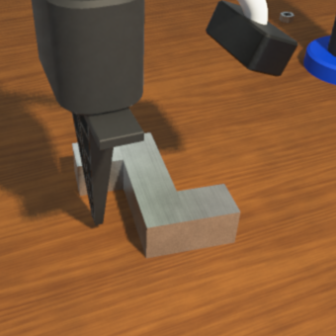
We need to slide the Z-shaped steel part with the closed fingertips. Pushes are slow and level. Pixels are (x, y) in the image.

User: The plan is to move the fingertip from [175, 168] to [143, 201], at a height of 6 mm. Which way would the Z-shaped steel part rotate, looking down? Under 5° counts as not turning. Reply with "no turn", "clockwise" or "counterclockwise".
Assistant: counterclockwise
